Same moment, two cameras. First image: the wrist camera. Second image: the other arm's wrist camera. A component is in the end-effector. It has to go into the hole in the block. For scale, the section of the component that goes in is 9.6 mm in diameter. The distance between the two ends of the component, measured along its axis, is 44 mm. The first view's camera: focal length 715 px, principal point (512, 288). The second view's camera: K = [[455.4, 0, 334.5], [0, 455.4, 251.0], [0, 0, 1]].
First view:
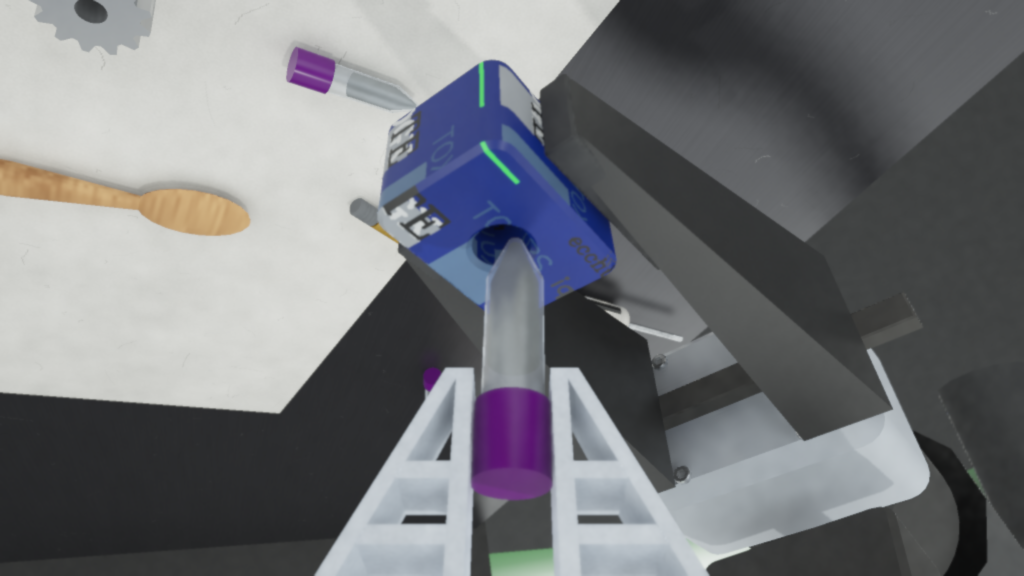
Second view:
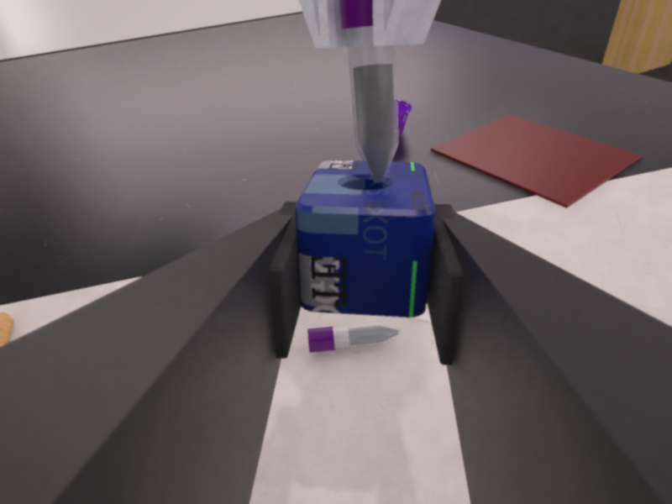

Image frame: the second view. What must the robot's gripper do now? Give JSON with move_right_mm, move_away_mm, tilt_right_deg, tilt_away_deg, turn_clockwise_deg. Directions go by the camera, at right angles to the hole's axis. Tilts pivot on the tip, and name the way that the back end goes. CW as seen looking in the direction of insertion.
{"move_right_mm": -3.2, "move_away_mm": -0.1, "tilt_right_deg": 5, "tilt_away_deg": 2, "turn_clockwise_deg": 0}
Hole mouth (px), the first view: (501, 249)
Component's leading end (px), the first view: (515, 242)
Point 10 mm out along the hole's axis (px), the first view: (503, 291)
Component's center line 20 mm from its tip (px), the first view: (513, 337)
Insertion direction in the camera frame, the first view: [-0.03, -0.75, 0.66]
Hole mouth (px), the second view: (365, 181)
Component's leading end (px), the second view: (379, 180)
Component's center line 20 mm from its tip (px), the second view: (373, 89)
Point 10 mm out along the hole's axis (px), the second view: (366, 138)
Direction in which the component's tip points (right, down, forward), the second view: [0.10, 0.89, 0.45]
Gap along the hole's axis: 0.3 mm
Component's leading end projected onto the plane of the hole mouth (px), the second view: (379, 181)
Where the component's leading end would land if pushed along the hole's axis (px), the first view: (515, 241)
